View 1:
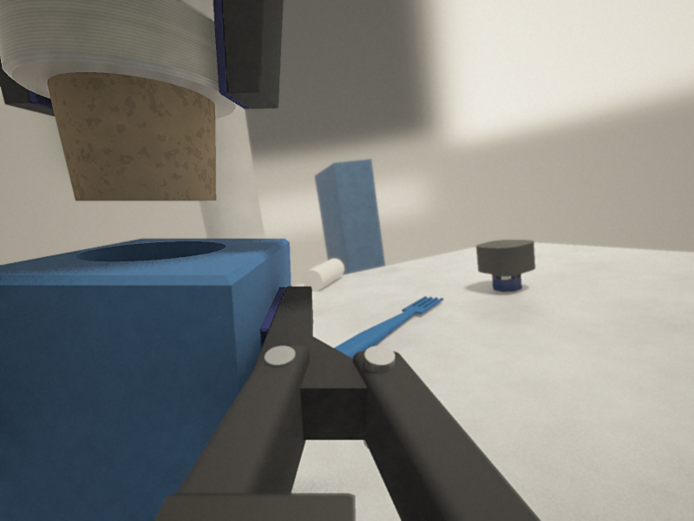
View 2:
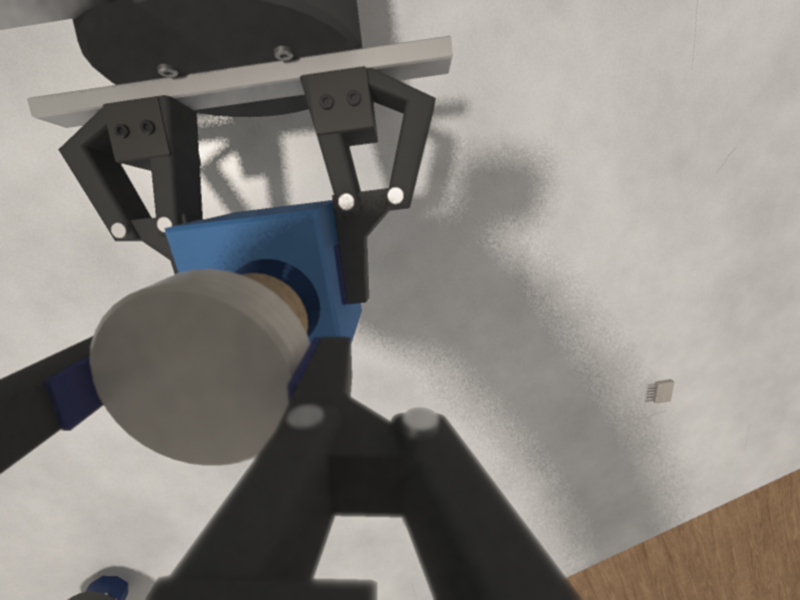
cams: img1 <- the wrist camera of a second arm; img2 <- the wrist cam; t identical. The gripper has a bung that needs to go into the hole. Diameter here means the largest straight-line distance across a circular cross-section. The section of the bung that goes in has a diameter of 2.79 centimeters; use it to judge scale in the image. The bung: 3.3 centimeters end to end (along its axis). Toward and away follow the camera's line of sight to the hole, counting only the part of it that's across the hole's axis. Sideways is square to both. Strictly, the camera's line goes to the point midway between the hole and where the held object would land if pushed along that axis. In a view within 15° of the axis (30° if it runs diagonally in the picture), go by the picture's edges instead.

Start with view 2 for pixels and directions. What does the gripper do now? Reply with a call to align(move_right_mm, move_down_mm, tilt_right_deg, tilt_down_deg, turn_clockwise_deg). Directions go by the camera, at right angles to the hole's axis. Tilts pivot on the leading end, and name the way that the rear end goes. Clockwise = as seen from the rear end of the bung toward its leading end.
align(-0.2, -0.1, 0, 0, 0)

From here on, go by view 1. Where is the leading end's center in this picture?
[152, 200]

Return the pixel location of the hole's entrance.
[158, 249]

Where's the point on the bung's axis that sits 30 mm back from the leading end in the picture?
[135, 48]

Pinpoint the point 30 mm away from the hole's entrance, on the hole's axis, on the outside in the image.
[142, 106]

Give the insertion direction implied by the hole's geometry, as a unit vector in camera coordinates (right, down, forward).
[0.00, 0.98, 0.19]

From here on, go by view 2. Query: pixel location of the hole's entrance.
[272, 305]

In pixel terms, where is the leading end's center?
[259, 319]

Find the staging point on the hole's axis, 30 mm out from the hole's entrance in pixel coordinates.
[226, 352]

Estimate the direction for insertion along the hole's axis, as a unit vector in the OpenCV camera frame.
[0.01, -0.33, 0.95]

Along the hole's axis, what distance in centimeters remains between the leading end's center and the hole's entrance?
1.1 cm

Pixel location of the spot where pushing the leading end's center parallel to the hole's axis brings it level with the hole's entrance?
[273, 306]

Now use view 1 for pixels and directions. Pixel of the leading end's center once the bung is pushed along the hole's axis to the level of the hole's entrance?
[158, 249]
